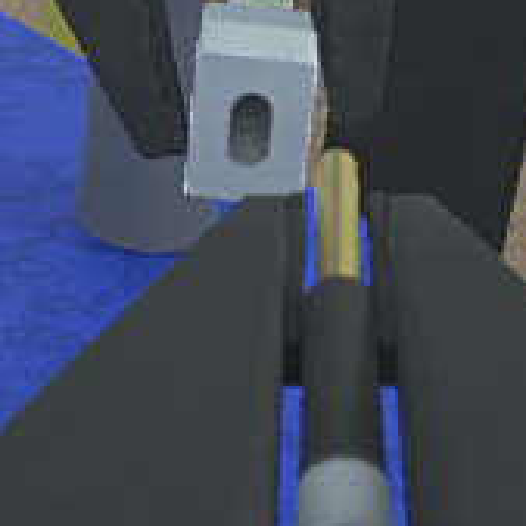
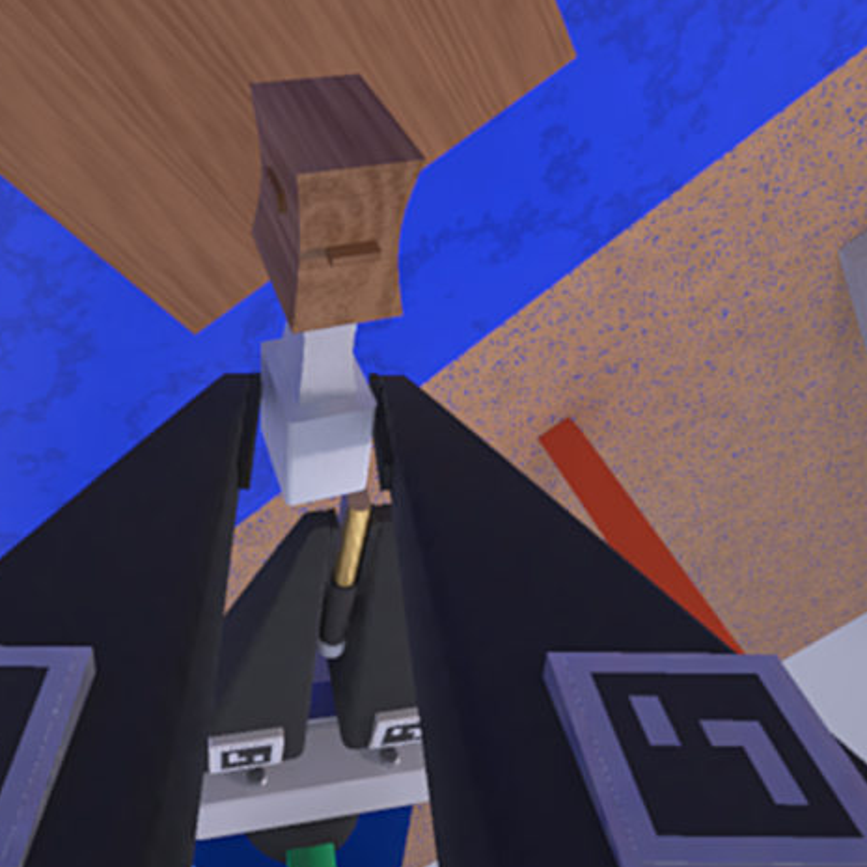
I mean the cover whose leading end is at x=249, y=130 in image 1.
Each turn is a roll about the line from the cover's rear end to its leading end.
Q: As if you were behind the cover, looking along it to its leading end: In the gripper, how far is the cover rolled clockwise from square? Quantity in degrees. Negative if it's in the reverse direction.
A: -17
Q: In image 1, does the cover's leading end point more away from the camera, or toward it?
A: Toward
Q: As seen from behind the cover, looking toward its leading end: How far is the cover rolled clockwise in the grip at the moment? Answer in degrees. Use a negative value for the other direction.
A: -17
